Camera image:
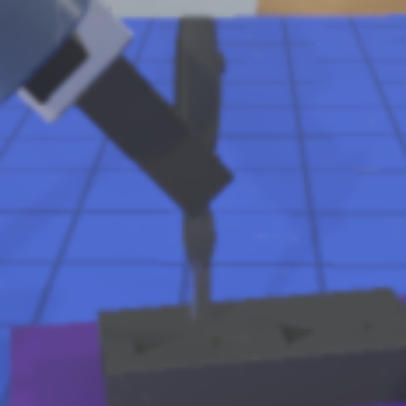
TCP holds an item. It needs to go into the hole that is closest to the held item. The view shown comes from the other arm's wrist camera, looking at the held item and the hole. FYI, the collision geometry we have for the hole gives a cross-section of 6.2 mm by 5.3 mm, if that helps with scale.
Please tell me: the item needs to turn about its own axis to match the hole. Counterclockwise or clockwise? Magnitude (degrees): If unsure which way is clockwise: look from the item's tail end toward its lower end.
Can't tell exactly from this view: somewhere between 14.0 deg clockwise and 58.0 deg counterclockwise. A closer look or another angle would help.
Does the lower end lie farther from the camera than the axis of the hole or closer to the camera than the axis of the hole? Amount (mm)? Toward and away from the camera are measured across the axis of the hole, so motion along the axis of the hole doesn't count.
farther, 0.7 mm
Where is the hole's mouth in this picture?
(220, 339)
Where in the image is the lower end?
(199, 317)
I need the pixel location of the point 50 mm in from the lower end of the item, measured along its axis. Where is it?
(197, 124)
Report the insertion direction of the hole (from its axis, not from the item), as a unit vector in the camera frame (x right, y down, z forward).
[0.03, 0.85, 0.52]
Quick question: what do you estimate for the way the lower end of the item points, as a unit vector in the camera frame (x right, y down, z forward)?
[0.03, 0.87, 0.50]
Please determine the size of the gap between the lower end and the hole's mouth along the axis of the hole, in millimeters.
6.1 mm
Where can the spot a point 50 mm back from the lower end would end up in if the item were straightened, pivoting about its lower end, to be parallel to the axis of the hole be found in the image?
(198, 126)
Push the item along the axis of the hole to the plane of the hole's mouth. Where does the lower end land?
(199, 337)
